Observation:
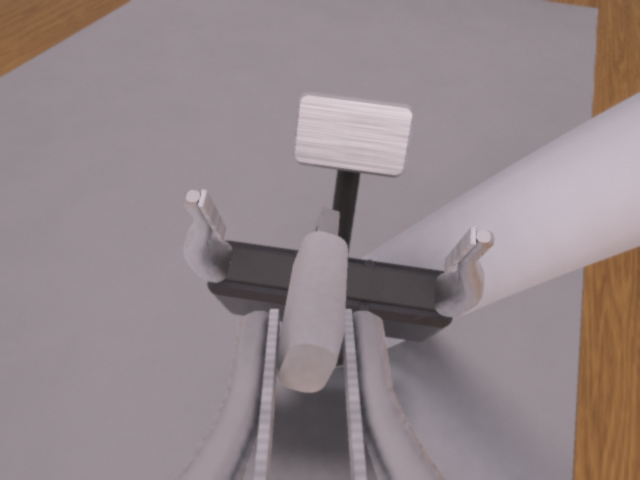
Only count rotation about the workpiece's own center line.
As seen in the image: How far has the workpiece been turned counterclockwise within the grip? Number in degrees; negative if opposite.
-17
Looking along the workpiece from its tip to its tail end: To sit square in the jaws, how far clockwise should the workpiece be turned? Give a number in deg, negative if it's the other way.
17
